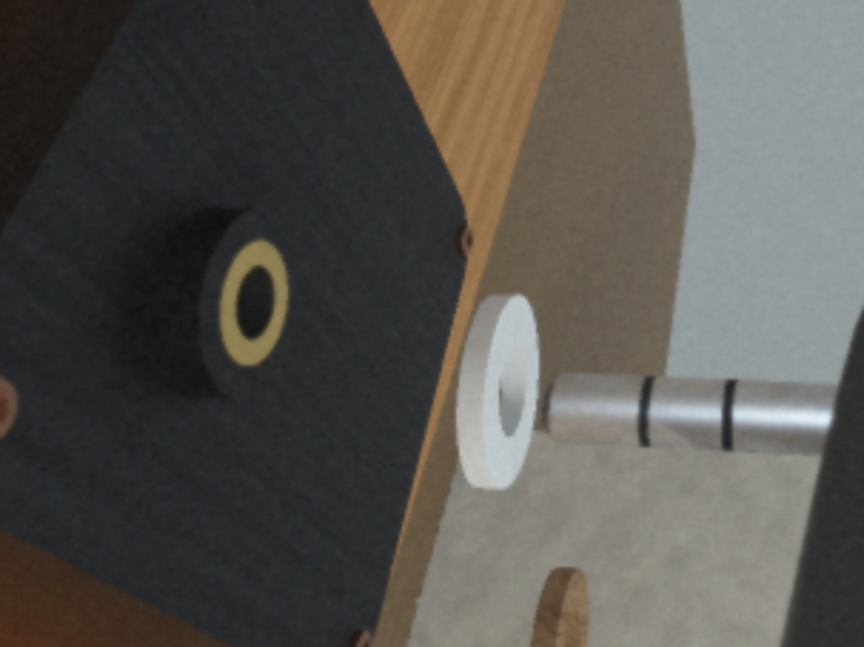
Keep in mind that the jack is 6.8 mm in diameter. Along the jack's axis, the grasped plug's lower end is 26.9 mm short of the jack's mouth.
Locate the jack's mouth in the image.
(255, 302)
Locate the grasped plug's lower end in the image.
(549, 406)
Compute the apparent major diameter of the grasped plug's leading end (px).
50
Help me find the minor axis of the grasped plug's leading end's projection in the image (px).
13
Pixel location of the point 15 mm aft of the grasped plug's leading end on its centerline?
(709, 414)
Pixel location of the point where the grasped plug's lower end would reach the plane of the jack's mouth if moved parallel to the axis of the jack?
(266, 400)
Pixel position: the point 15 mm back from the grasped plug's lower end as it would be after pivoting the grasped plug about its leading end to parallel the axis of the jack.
(710, 410)
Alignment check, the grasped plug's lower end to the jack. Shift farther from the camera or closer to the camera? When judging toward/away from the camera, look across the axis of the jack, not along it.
closer
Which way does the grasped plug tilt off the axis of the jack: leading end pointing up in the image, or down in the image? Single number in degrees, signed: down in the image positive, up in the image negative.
-1
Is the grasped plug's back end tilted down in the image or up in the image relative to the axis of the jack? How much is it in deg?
1° down
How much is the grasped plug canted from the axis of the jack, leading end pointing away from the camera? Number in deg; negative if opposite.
2
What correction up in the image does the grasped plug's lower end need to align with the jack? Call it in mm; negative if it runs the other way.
8.8
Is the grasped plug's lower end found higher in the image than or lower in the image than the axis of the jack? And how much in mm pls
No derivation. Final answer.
8.8 mm lower
